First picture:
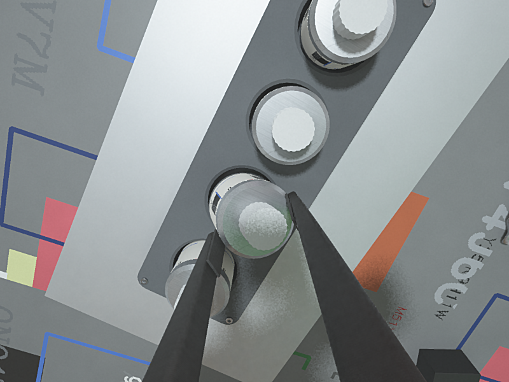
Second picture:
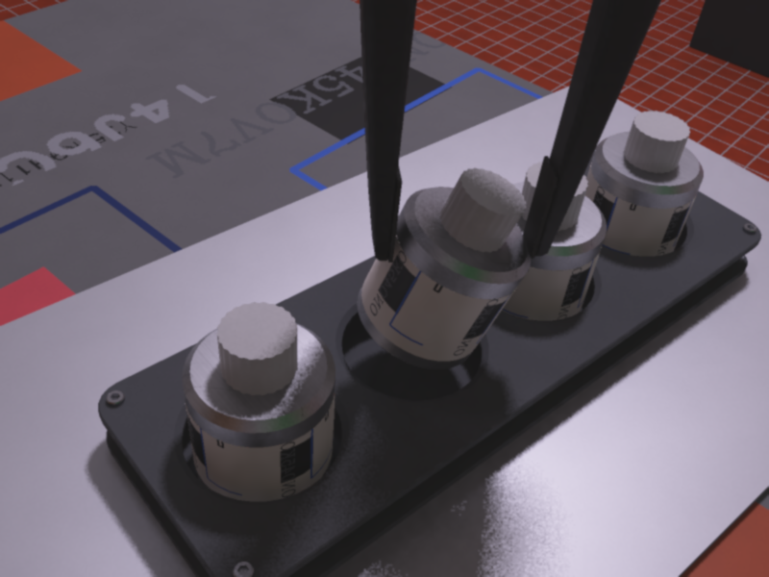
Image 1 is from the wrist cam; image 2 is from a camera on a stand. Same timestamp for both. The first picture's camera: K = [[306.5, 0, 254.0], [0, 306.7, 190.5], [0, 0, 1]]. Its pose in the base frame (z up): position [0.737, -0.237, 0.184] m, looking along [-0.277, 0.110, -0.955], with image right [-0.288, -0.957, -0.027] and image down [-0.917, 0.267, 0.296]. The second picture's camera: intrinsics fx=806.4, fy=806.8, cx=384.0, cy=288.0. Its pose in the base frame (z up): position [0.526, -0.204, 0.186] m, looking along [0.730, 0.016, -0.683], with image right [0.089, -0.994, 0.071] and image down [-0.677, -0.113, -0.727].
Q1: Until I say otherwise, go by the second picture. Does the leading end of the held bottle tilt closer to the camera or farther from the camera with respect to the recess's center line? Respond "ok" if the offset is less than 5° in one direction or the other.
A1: ok

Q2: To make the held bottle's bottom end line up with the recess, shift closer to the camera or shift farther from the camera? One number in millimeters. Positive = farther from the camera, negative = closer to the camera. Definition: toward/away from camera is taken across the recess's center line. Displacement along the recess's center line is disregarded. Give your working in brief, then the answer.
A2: The second picture: leading end at (413, 324), recess at (412, 341)
The first picture: leading end at (240, 204), recess at (242, 202)
Let g be the gap along the axis, d the offset away from the second picture's camera, and s the offset to the right in the second picture
s ≈ -0.3 mm
In the second picture it looks 5.0 mm out along the axis: 0.69 g + 0.73 d = 5.0
In the first picture it looks 1.2 mm out along the axis: 0.34 g - 0.85 d - 0.41 s = 1.2
Solving: g = 6.0 mm, d = 1.1 mm
=> -1.1

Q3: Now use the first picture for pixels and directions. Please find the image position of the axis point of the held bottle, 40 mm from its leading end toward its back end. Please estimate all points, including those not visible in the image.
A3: (260, 223)

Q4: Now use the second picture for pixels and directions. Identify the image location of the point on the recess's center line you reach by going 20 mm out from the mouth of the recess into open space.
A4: (419, 290)

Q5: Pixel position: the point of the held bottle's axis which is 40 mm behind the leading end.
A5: (477, 218)

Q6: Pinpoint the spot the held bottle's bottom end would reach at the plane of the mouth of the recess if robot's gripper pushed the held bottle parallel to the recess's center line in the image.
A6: (411, 338)

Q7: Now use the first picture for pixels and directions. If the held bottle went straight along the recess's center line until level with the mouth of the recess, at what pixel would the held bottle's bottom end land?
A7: (241, 200)
